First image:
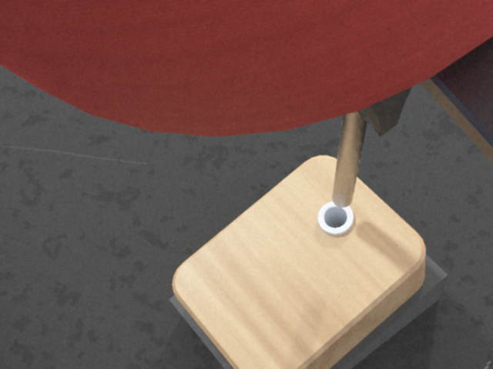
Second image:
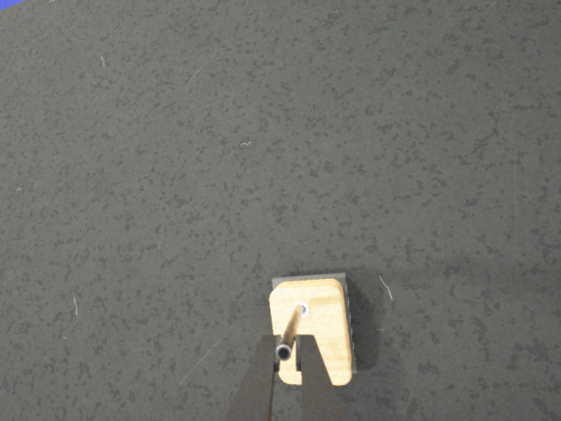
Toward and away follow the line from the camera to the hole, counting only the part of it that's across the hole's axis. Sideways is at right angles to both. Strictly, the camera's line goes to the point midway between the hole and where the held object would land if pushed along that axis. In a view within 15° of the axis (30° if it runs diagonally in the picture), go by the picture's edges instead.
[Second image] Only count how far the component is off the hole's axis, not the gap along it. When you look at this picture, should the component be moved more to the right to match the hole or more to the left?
right
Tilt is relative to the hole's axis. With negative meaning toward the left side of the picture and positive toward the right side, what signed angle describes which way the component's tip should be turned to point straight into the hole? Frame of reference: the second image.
+2°
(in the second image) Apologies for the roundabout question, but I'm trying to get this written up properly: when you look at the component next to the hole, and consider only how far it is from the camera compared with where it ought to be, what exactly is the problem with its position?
It's too close to the camera
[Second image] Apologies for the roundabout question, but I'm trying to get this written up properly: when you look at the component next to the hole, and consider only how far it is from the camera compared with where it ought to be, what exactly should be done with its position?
Move it farther from the camera
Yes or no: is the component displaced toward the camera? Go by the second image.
Yes
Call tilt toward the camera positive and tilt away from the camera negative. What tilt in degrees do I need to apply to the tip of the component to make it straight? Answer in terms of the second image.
+8°
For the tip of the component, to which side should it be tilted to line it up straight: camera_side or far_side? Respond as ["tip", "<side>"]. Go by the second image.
["tip", "camera_side"]
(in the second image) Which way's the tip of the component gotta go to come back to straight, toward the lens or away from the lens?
Toward
